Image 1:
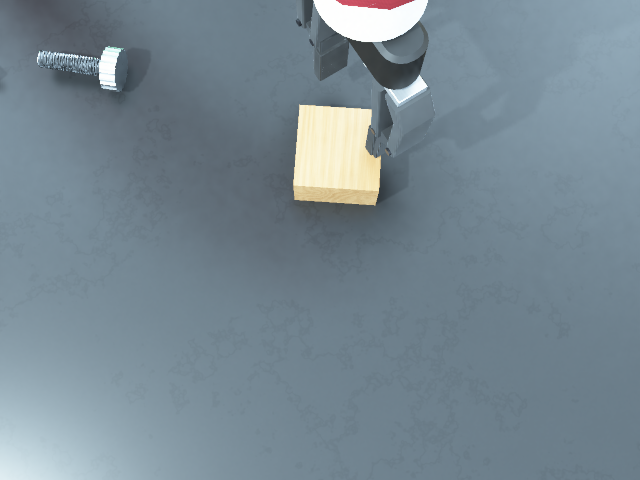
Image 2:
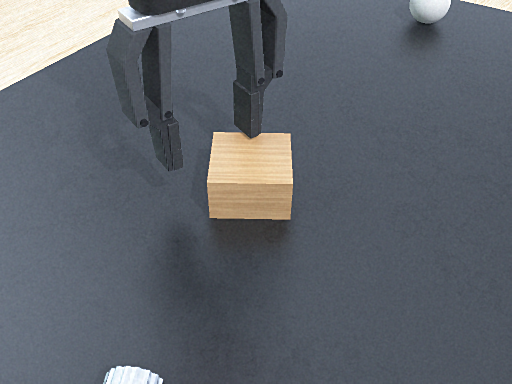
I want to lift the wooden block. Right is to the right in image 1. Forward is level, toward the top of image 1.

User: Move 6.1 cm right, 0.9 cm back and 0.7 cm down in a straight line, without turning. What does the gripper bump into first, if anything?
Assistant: Nothing
